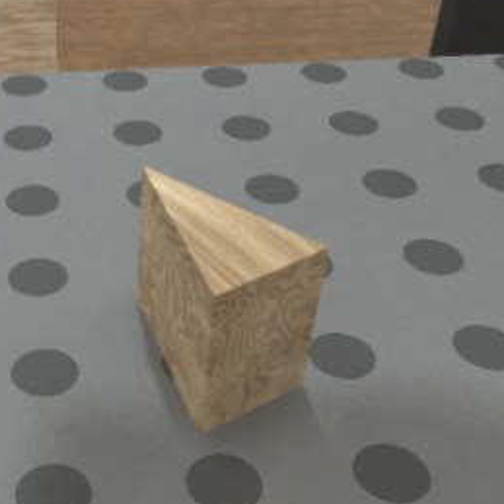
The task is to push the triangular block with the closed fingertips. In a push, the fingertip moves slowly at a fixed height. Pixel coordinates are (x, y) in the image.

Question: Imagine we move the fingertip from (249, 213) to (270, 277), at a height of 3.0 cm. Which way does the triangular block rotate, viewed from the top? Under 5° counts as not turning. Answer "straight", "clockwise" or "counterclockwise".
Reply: clockwise
